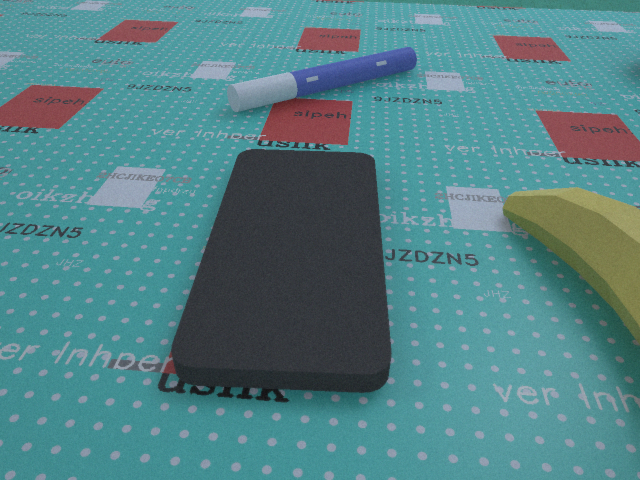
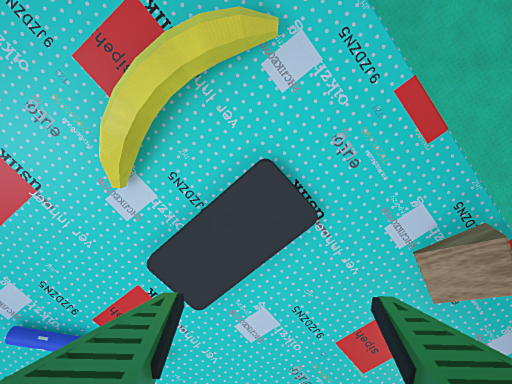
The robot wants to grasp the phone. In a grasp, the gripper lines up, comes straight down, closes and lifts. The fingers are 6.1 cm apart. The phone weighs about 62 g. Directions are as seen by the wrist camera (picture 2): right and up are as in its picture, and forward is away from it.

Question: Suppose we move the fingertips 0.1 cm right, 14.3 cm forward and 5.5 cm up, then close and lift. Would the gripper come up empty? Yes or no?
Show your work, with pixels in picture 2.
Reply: Open fingertips: (226, 166) and (306, 167)
Their height above the table: 0.4 cm
Way in: clear.
The fingers overlap it by 0.4 cm from their tips.
They meet a corner or a slope.
That's too steep for friction to hold.
Answer: Yes

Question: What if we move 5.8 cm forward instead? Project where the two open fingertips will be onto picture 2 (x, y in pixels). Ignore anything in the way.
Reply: (209, 261) and (330, 263)

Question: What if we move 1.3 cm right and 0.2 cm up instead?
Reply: (222, 294) and (409, 297)
